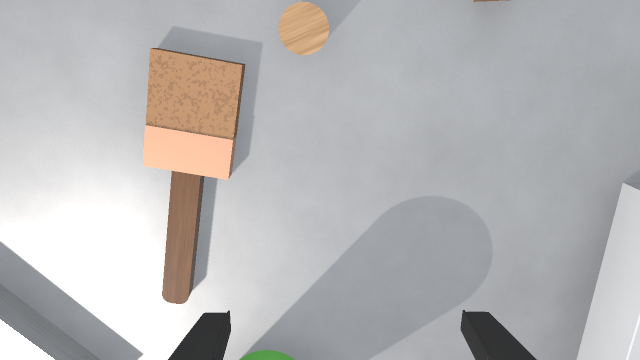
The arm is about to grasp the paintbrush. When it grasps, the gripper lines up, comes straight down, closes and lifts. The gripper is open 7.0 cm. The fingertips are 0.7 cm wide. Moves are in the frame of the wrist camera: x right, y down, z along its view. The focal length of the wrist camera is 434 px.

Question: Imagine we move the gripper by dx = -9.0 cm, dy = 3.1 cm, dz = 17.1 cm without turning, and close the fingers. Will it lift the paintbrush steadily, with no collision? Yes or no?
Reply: Yes

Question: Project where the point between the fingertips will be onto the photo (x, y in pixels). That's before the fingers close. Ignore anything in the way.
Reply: [202, 285]

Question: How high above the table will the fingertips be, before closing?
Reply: 0.7 cm

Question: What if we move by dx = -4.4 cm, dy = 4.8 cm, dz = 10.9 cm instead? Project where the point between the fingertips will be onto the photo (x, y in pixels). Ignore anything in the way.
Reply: [254, 343]

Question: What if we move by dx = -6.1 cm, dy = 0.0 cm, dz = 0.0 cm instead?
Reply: [145, 320]
